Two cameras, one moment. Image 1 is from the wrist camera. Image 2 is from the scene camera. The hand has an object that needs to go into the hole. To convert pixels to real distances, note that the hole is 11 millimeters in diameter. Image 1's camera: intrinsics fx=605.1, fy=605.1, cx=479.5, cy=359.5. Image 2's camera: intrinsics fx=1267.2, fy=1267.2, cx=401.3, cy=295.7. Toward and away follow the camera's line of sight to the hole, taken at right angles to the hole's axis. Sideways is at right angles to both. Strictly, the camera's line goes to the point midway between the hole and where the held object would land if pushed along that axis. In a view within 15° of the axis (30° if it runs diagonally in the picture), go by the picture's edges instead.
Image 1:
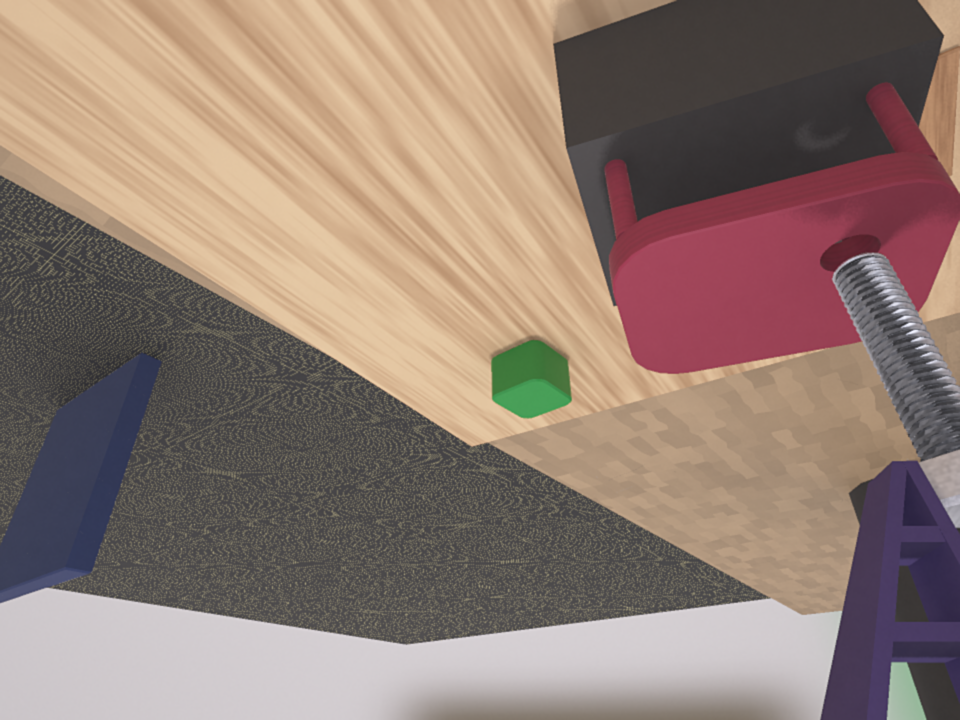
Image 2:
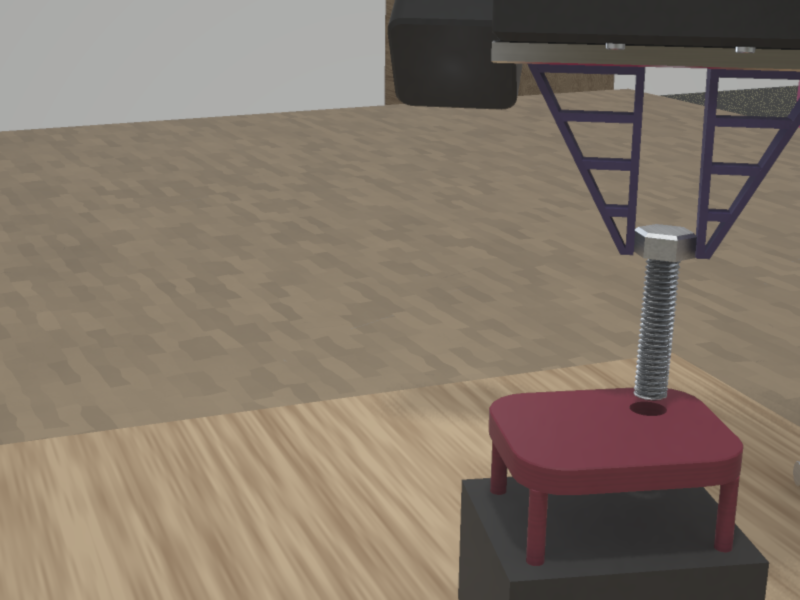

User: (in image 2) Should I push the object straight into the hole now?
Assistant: No. Swing the object's back end 2° toward the viewer, pivoting on its tip. Then slide it straight in.
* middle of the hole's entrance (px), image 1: (849, 253)
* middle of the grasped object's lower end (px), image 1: (858, 268)
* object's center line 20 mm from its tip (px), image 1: (901, 350)
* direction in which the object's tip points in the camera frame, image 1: [-0.02, -0.82, 0.58]
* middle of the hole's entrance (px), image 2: (648, 408)
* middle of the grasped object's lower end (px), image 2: (650, 395)
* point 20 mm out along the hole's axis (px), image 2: (653, 345)
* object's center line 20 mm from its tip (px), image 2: (656, 330)
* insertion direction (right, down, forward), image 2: [-0.01, 0.95, 0.30]
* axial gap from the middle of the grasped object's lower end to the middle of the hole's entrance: 4 mm
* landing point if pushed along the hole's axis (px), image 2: (649, 408)
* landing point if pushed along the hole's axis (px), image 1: (851, 253)
